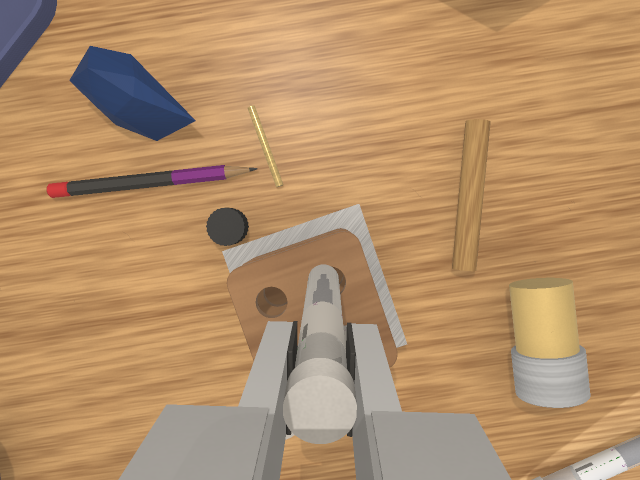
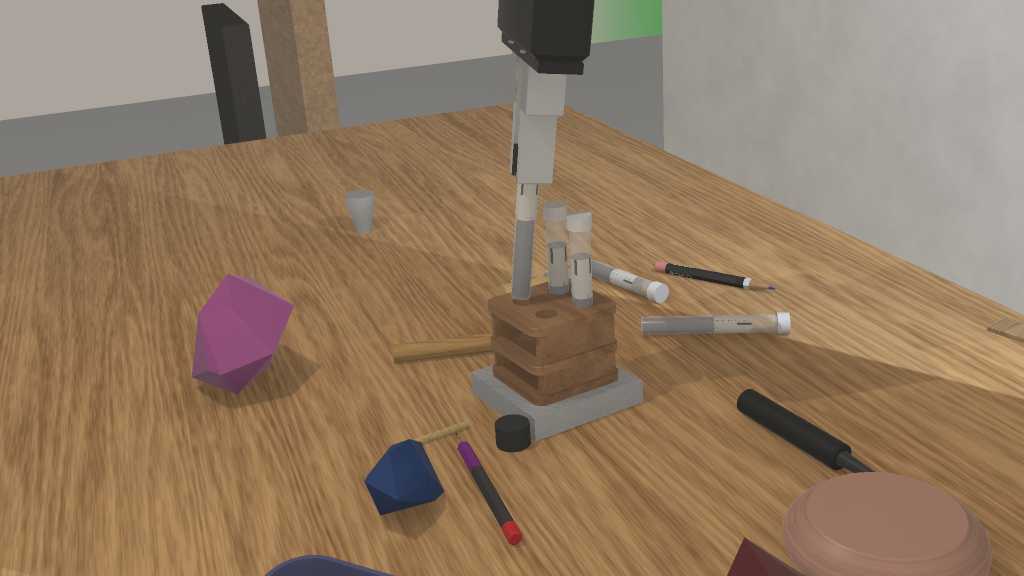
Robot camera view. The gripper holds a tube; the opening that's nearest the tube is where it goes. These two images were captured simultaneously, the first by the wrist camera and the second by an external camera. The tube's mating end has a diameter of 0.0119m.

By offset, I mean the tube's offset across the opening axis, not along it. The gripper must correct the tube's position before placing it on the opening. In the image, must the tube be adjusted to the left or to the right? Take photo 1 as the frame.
To the right

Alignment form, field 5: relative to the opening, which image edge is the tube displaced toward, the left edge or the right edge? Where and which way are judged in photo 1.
Left edge

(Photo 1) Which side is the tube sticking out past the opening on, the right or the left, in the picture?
left

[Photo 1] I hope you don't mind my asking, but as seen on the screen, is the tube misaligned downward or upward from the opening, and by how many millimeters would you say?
Upward, 2 mm

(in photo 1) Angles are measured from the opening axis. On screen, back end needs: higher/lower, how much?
Higher, 7°

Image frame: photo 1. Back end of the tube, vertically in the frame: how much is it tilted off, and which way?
7°, down
